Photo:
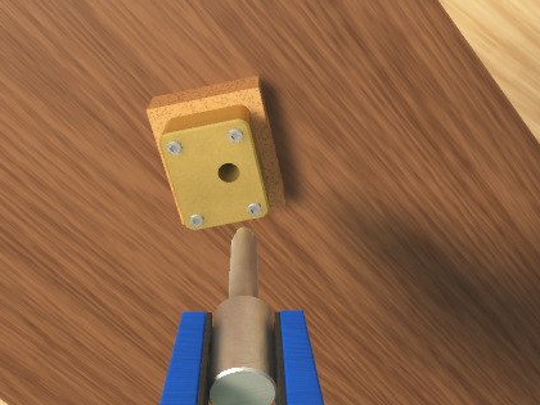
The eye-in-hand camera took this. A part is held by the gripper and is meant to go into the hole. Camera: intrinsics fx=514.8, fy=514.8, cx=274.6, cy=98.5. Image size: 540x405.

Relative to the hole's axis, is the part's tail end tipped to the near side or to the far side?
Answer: far side
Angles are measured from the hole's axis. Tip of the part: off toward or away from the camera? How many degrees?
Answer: Toward, 2°
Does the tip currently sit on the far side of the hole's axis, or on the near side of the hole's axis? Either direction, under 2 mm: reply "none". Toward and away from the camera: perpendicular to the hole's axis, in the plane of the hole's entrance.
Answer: far side
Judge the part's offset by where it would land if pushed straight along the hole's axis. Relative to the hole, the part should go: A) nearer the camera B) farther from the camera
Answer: A
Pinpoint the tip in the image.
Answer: (244, 233)
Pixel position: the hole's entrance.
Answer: (228, 172)
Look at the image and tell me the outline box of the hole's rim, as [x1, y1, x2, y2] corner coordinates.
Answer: [217, 163, 239, 182]
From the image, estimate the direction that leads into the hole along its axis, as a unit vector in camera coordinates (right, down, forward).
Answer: [-0.03, -0.35, 0.94]
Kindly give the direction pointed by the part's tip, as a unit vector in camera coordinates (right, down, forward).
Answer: [-0.05, -0.39, 0.92]
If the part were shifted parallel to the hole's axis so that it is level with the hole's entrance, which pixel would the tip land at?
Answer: (246, 180)
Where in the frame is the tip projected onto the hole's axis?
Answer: (223, 224)
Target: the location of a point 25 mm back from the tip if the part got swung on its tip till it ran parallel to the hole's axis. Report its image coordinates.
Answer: (241, 288)
